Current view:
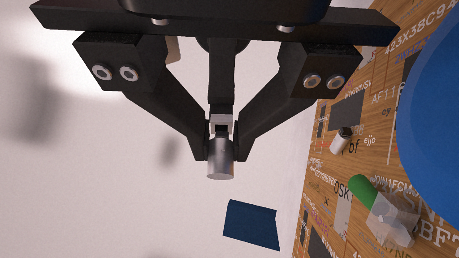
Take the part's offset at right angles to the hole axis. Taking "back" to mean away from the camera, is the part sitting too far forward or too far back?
too far forward
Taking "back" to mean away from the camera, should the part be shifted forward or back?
back
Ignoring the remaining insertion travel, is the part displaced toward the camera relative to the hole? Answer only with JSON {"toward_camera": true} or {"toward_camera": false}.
{"toward_camera": true}
